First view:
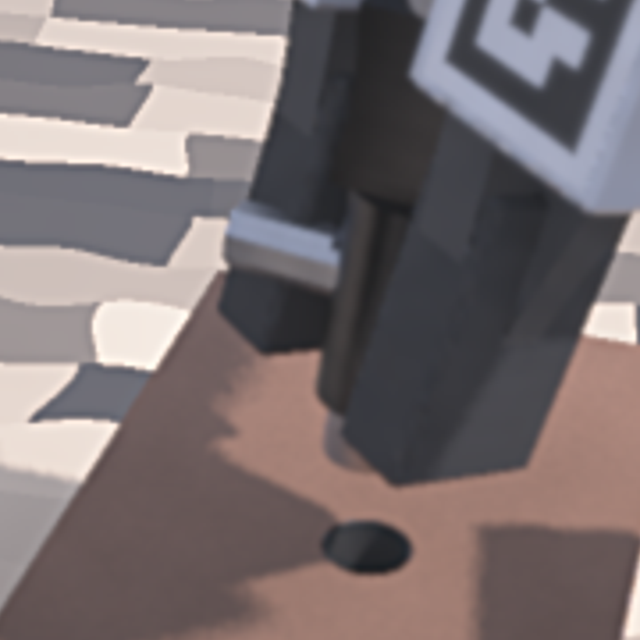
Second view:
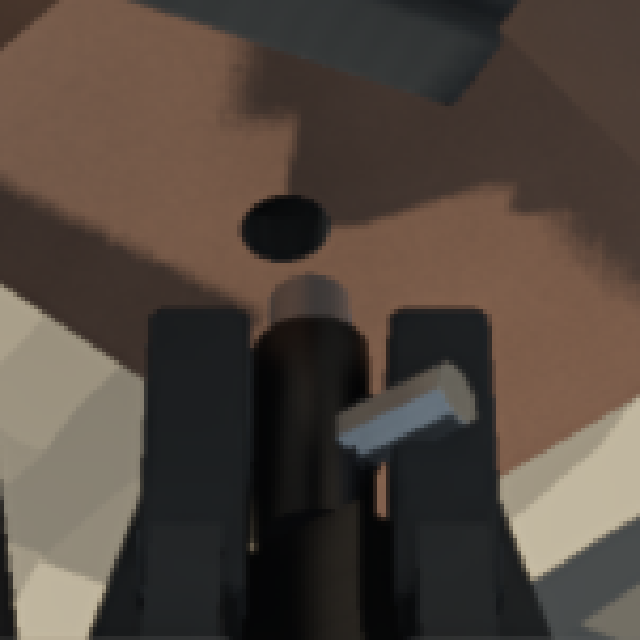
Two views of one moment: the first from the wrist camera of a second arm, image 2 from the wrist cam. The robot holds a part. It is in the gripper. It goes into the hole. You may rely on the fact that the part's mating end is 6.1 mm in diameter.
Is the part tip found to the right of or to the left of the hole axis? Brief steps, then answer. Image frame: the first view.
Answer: Tip at [360, 451], hole at [367, 547]
Gap along the axis ≈ 8.3 mm
Pushed straight in, it lands at [353, 538]
Its miss has a component of 14.8 px left
Scale that way ≈ 13.03 px/mm
Offset = 14.8 / 13.03 = 1.1 mm
=> left
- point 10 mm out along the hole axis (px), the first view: [376, 440]
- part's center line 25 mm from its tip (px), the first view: [423, 142]
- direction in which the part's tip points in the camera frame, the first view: [-0.11, 0.79, 0.61]
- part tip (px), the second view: [309, 299]
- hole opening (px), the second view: [285, 229]
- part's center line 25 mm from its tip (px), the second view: [317, 587]
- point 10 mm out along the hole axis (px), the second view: [292, 319]
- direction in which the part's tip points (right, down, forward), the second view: [-0.02, -0.78, 0.62]
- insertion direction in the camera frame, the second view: [-0.06, -0.72, 0.69]
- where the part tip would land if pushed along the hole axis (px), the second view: [303, 224]
